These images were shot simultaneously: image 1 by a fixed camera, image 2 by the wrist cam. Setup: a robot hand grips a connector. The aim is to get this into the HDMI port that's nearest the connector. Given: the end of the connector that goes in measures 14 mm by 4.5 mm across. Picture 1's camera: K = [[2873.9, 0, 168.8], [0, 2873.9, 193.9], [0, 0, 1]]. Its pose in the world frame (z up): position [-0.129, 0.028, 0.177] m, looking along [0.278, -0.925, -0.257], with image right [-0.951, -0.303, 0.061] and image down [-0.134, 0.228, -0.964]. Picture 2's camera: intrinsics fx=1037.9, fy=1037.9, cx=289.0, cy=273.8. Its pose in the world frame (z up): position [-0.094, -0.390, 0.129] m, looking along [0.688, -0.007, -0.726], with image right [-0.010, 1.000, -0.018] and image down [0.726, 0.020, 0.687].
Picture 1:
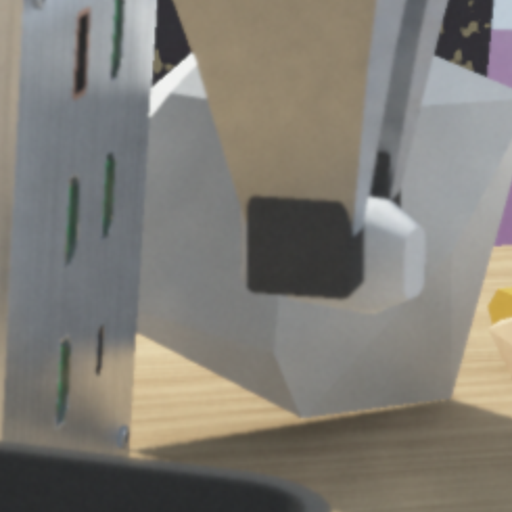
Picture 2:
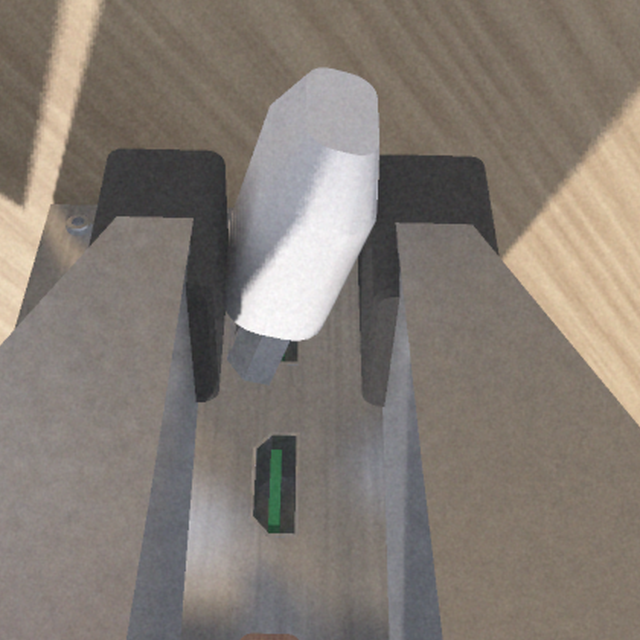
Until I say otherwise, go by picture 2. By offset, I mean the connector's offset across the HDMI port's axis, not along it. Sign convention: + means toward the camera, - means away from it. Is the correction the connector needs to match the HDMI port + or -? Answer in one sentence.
The correction is -.

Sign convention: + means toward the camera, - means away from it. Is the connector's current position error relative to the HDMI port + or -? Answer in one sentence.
The error is +.

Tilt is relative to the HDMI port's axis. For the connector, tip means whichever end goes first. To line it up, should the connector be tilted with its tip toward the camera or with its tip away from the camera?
Tilt it 4.3° with its tip toward the camera.

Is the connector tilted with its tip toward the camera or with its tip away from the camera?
It's tilted 4.3° with its tip away from the camera.

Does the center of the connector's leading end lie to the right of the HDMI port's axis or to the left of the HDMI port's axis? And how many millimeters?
left, 2.7 mm

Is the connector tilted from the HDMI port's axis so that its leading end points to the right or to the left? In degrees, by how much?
left, 15.6°

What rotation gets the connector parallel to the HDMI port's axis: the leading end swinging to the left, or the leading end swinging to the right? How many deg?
right, 15.6°

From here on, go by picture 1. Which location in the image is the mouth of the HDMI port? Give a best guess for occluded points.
(72, 219)

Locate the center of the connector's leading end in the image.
(247, 235)

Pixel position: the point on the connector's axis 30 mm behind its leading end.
(414, 262)

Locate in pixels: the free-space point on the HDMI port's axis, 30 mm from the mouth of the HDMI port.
(252, 245)

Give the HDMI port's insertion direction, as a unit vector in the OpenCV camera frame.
[-0.95, -0.14, 0.28]

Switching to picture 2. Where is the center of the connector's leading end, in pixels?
(250, 328)

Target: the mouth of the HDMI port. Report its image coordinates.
(275, 482)

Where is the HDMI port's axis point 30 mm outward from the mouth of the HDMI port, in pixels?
(276, 312)

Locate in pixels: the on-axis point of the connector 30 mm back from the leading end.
(342, 110)

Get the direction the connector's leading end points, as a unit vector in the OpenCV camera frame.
[-0.28, 0.65, 0.71]

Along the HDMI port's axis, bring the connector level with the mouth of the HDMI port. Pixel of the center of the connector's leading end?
(253, 487)

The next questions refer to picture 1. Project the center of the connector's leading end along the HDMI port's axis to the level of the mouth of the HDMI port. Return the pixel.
(78, 210)

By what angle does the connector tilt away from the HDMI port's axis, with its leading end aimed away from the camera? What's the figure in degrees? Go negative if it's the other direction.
16.1

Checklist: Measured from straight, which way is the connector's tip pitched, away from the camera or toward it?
The tip is pitched 16.1° away from the camera.

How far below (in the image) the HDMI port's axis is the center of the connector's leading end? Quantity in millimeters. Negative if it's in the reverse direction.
-1.5
